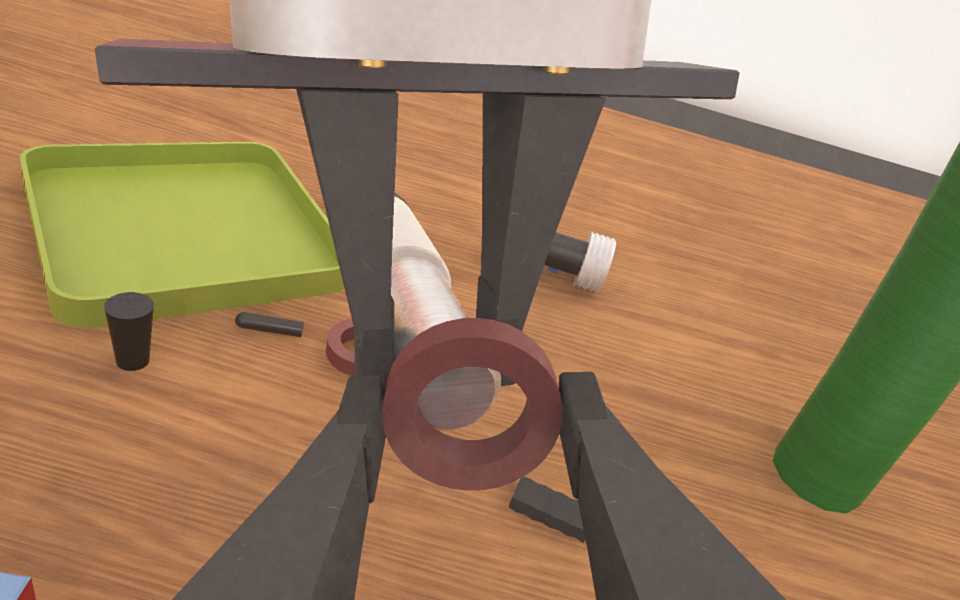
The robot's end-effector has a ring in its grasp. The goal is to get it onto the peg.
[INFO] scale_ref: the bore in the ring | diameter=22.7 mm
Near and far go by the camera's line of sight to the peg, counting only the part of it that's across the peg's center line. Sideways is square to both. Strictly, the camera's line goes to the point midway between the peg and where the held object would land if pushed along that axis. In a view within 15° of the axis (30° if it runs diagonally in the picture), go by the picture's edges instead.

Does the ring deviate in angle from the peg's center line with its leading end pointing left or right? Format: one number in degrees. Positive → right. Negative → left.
14

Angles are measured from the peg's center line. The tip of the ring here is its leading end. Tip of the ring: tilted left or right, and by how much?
Right by 14°
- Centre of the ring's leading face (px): (472, 394)

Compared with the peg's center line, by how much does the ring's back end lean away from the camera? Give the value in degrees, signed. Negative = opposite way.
-9

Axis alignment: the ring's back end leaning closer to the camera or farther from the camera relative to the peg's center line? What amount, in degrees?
Closer, 9°

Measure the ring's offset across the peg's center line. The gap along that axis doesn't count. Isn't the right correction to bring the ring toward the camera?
No

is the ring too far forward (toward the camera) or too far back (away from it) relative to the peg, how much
too far forward, 1.7 mm
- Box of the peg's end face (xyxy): [413, 357, 494, 429]
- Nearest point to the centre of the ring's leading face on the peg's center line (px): (460, 407)
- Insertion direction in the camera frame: [-0.29, -0.43, 0.86]
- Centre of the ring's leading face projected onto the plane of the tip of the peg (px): (465, 381)

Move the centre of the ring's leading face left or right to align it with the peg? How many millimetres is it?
Left, 3.3 mm

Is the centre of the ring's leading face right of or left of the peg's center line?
Right
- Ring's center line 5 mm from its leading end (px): (472, 407)
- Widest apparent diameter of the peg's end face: 85 px
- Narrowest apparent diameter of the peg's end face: 68 px
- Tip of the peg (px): (454, 394)
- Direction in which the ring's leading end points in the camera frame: [-0.02, -0.40, 0.92]
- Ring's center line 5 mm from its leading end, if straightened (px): (479, 407)
